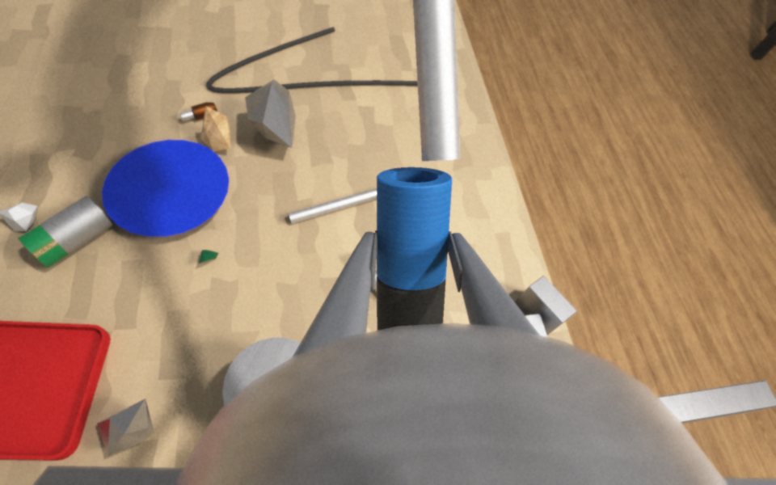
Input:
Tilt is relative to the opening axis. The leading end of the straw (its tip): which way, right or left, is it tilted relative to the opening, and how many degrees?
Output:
Right, 6°
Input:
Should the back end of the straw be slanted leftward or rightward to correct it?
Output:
It should be slanted rightward.
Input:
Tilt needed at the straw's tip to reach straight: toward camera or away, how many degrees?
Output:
Away, 11°
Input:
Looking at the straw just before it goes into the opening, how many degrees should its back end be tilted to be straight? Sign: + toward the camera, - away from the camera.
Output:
+11°
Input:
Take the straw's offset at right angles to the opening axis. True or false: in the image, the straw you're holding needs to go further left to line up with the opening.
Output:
True
